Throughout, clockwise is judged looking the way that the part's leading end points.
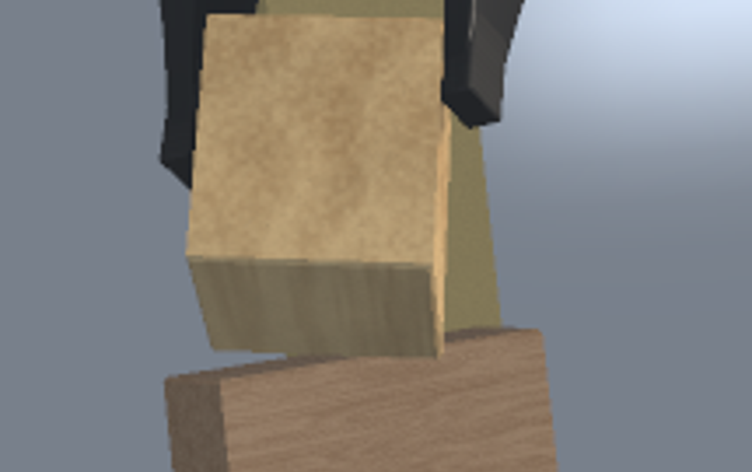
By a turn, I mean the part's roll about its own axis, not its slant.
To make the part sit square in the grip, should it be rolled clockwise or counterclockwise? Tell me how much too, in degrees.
27° clockwise
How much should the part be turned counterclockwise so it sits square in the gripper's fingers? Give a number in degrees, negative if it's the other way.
-27
